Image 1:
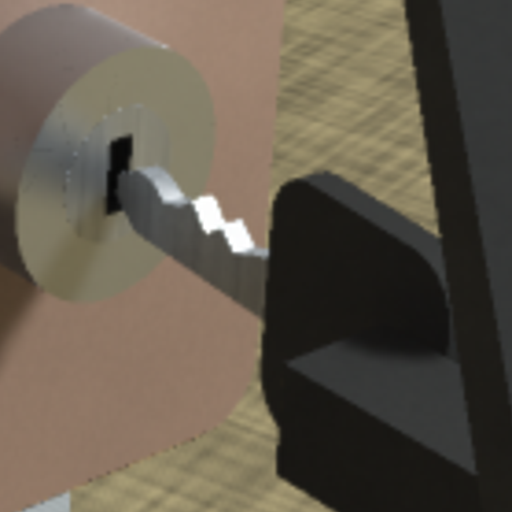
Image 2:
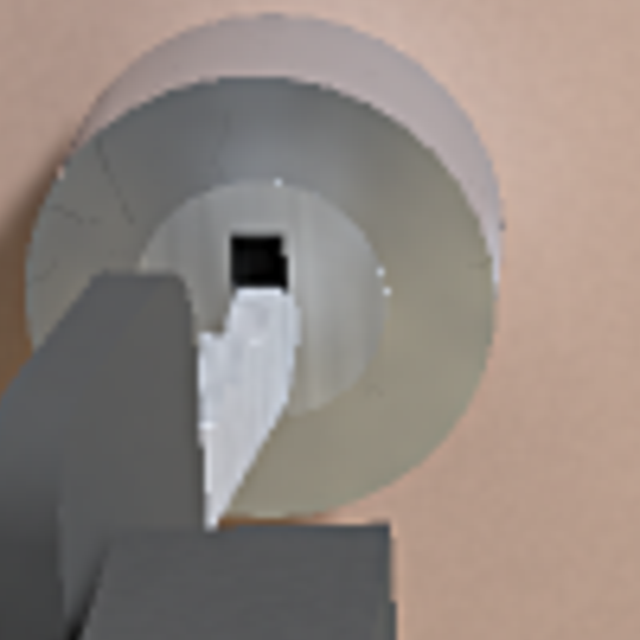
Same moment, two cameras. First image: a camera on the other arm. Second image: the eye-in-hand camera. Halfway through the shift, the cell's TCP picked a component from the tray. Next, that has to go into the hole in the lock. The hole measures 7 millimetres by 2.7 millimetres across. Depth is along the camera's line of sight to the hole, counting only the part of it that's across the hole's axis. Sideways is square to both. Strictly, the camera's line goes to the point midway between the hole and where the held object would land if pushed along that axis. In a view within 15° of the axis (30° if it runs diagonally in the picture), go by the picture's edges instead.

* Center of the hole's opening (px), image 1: (118, 174)
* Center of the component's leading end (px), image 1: (126, 182)
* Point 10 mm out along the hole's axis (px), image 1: (197, 218)
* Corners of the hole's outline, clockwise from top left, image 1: (109, 140), (133, 133), (127, 208), (104, 216)
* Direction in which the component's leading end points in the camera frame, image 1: [-0.59, -0.20, 0.78]
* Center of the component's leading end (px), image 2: (276, 317)
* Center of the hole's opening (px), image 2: (261, 301)
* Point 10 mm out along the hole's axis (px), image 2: (241, 375)
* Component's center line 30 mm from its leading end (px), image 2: (125, 561)
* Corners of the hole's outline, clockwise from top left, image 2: (228, 233), (285, 232), (292, 367), (237, 368)
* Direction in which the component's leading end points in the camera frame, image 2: [0.10, -0.32, 0.94]
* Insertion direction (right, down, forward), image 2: [-0.02, -0.33, 0.94]
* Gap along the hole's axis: 0.3 mm
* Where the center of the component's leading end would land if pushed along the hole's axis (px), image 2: (277, 315)
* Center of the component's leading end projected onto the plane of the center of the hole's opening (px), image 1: (124, 181)

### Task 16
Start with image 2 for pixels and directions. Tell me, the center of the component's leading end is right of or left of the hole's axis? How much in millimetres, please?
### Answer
Right, 0.9 mm

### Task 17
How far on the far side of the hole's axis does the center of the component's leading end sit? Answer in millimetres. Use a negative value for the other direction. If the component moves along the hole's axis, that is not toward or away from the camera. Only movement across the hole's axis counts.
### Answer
0.5

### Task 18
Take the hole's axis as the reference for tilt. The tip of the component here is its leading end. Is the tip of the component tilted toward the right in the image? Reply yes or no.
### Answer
yes

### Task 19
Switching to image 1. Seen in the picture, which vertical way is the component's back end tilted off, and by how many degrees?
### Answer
Down, 3.2°

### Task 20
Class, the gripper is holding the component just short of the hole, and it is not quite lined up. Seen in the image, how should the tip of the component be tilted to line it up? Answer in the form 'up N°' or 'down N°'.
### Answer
down 3.2°
